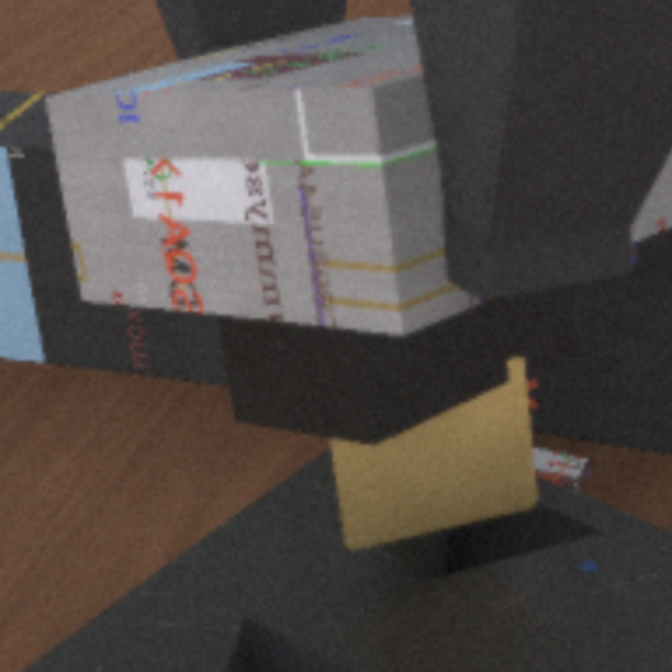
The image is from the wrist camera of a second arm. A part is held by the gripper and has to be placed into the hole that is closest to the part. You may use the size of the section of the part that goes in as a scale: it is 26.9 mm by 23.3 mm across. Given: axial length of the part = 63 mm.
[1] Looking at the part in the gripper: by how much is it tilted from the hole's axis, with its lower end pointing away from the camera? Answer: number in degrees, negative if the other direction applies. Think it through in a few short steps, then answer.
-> If it were straight, the part would be seen about 54° from end-on
It's seen about 69° from end-on
Its upper end leans 69 - 54 = 15° away from the camera, so its lower end points towards the camera
Answer: -15
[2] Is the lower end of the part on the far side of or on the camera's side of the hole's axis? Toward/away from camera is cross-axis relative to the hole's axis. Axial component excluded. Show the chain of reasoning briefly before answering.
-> Lower end at (425, 511), hole at (489, 524)
Gap along the axis ≈ 4.6 mm
Pushed straight in, it lands at (426, 538)
Its miss has a component of 12.0 px towards the camera
Scale that way ≈ 4.3 px/mm
Offset = 12.0 / 4.3 = 2.8 mm
Answer: Camera's side
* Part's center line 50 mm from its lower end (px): (379, 149)
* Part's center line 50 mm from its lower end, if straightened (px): (410, 176)
